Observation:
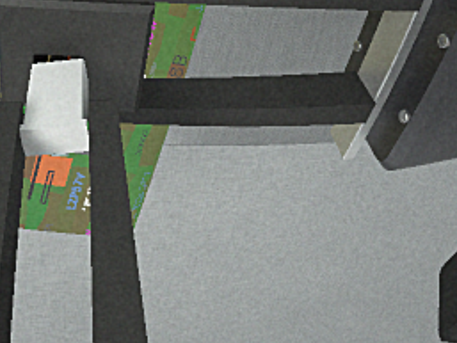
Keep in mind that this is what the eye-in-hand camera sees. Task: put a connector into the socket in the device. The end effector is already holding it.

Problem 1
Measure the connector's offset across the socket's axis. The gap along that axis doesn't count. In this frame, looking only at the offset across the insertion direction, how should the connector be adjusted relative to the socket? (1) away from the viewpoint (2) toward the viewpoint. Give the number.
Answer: 1
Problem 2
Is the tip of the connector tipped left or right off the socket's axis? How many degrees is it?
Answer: 0 degrees
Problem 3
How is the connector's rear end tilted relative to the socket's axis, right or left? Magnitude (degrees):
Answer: 0 degrees
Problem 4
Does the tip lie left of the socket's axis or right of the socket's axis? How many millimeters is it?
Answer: 0.7 mm right
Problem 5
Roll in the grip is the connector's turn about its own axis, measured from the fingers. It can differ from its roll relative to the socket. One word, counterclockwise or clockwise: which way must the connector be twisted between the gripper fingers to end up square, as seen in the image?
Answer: clockwise
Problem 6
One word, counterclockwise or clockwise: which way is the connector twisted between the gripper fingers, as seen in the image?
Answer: counterclockwise
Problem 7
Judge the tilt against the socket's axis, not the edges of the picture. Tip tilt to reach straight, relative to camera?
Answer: 5° toward the camera.
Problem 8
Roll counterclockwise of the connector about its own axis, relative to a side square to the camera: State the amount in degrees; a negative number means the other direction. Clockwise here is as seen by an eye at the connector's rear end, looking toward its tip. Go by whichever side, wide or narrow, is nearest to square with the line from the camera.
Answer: 13
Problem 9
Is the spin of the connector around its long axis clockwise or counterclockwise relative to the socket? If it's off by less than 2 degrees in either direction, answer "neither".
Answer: counterclockwise
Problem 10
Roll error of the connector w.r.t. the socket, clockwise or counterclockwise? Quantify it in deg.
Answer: 11 degrees counterclockwise
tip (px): (60,72)
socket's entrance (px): (58,66)
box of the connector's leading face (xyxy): [31, 57, 88, 86]
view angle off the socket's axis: 41 degrees
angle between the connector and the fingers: 5 degrees
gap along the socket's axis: 4.5 mm
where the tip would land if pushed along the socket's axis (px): (60,62)
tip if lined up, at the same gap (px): (57,76)
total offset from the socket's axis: 1.8 mm
